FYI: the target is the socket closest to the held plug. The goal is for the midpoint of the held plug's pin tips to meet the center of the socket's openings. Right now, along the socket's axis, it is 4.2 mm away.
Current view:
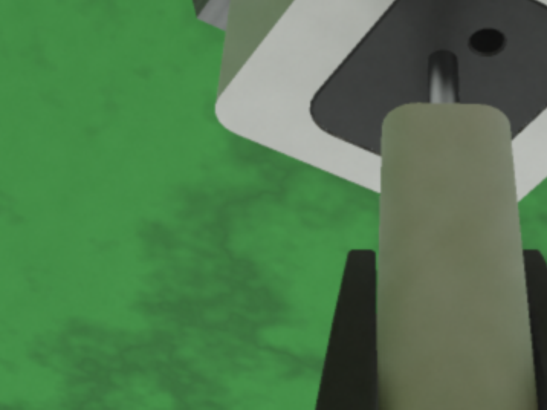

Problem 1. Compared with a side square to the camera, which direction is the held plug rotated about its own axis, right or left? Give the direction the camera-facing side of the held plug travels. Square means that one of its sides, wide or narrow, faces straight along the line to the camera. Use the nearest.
Right
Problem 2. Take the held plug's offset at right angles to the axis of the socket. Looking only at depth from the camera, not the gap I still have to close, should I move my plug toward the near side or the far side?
Toward the near side.
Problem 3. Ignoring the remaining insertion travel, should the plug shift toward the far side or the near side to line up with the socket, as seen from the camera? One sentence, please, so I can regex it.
It should shift toward the near side.
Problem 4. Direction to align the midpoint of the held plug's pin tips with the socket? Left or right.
Right
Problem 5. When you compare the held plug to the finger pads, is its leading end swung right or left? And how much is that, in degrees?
2° right
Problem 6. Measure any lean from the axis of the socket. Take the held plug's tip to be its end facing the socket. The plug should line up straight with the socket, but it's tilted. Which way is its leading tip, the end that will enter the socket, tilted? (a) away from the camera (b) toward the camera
a
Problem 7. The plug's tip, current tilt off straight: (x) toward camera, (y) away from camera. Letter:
y
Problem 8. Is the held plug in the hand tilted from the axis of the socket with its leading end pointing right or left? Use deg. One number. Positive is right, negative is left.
1
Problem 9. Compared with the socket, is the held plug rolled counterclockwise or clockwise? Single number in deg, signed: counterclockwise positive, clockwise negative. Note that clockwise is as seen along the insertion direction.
32
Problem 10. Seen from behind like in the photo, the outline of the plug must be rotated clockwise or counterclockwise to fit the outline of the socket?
clockwise
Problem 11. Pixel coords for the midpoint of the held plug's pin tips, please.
(439, 107)
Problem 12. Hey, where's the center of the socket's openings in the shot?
(449, 81)
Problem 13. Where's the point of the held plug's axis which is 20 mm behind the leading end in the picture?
(442, 208)
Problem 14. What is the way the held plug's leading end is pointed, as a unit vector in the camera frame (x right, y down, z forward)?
[0.03, -0.64, 0.77]
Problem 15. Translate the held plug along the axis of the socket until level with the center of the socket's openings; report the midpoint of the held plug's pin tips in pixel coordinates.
(438, 87)
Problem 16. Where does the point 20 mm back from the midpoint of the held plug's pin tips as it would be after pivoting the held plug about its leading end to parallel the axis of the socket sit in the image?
(446, 213)
